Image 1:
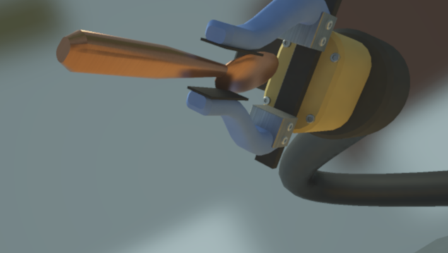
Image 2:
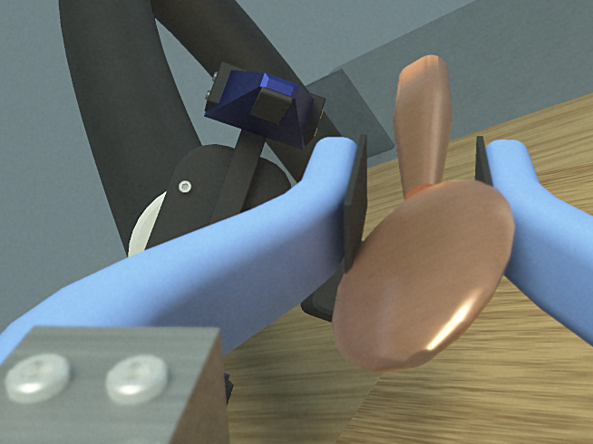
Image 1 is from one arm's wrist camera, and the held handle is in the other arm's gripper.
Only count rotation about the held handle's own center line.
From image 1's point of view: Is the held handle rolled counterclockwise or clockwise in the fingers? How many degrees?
Clockwise, 32°
